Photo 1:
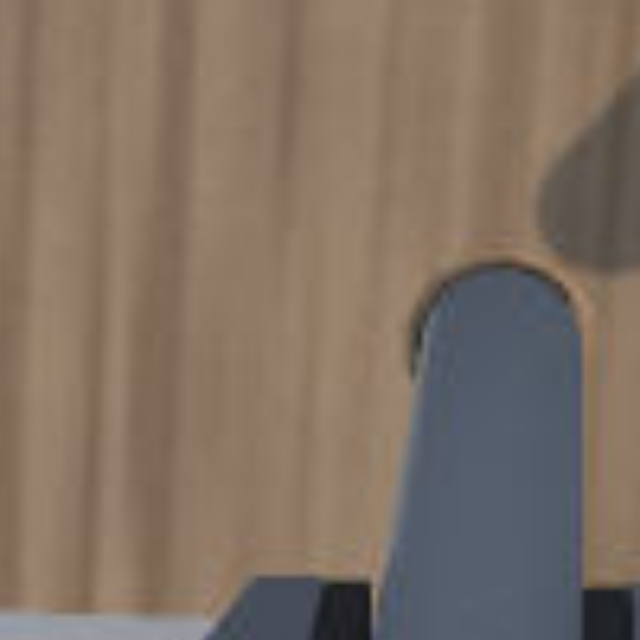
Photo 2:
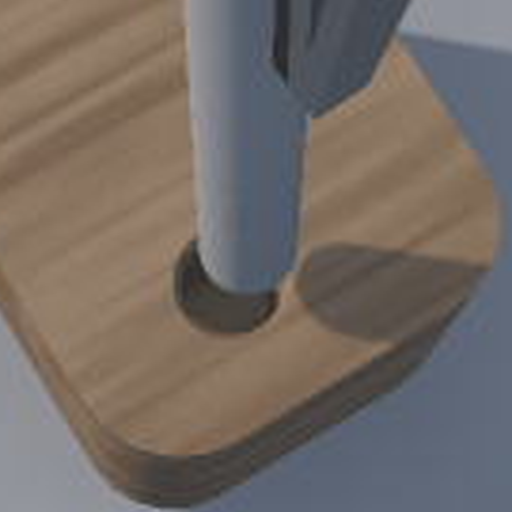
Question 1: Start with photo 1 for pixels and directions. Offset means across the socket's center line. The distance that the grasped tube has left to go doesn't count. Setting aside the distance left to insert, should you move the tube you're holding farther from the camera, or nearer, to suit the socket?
Farther
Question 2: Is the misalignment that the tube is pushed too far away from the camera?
No
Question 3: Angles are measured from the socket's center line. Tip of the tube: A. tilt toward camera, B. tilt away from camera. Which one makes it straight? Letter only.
A
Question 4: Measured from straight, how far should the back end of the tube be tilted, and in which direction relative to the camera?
2°, away from the camera
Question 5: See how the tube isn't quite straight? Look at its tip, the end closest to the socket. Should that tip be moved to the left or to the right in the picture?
Left
